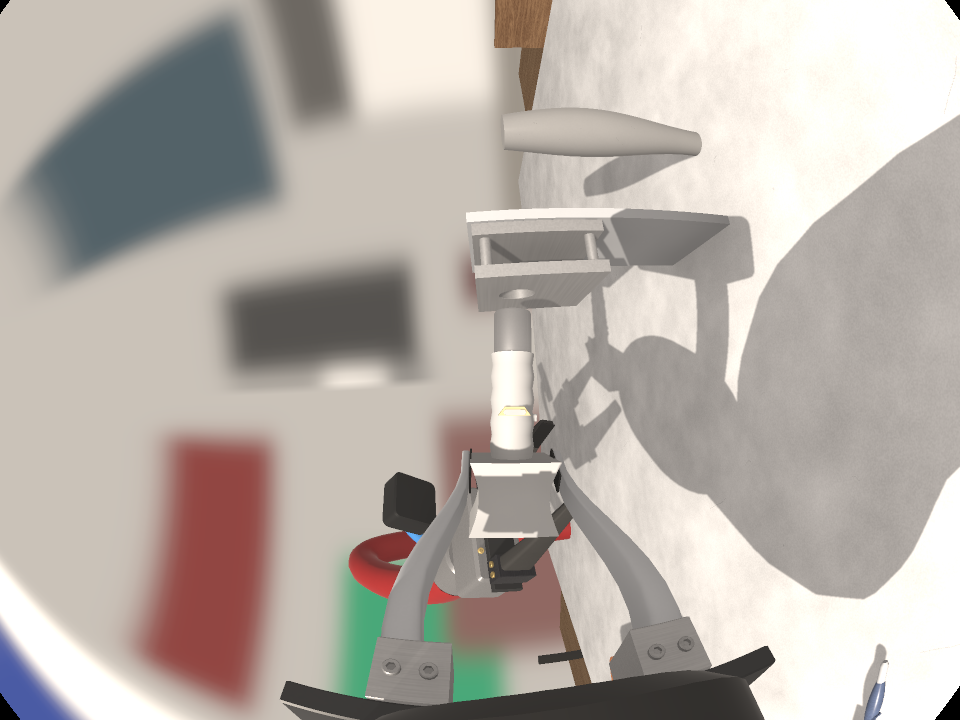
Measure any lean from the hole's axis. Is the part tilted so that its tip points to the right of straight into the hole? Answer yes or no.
yes
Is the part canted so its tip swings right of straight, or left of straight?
Right
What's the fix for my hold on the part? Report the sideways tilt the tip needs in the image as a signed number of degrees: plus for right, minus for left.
-5°
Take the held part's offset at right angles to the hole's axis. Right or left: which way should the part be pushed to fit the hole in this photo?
It should be pushed to the right.
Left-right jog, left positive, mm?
-2.9 mm
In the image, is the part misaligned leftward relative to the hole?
Yes
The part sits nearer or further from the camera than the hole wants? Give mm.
Nearer, 10.1 mm.
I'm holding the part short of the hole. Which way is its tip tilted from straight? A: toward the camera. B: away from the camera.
B
